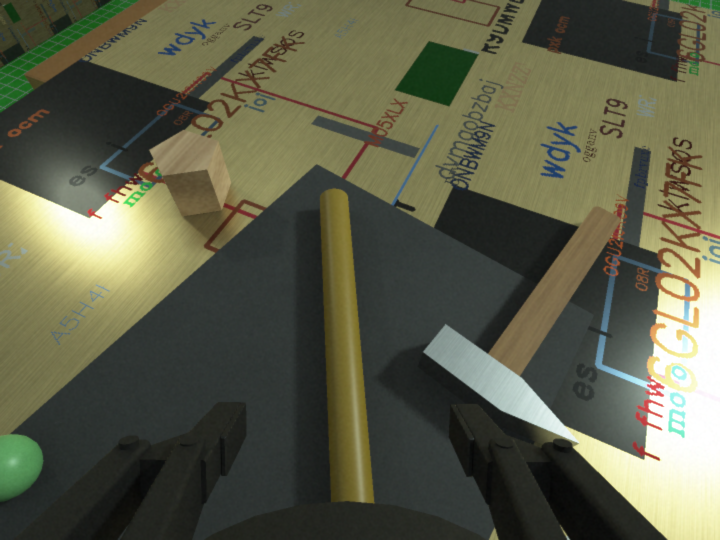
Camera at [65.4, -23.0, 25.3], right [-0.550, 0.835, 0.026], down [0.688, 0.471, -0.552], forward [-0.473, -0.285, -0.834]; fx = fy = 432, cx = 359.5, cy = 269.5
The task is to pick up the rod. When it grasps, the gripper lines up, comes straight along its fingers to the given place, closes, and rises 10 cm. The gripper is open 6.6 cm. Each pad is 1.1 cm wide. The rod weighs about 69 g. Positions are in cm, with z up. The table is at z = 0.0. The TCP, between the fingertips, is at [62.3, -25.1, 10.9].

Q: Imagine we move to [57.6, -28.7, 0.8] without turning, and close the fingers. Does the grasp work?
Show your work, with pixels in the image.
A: Open fingertips: [285, 361] and [396, 363]
Their height above the table: 0.8 cm
Way in: clear.
The fingers overlap it by 2.2 cm from their tips.
Width at the pads: 2.1 cm
Once gripped, the pads press on it about 5° from head-on.
Weight: about 69 g
Center of mass: [341, 328]
The pads can hold that.
Answer: Yes.
